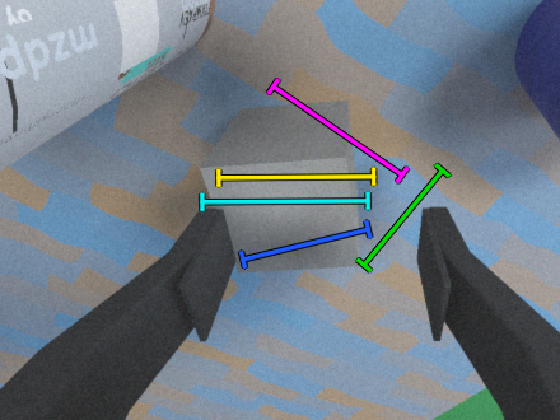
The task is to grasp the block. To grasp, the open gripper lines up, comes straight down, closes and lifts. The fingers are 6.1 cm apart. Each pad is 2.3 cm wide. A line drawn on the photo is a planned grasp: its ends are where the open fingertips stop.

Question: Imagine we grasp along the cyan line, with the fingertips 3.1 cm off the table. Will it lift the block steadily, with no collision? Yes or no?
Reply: Yes
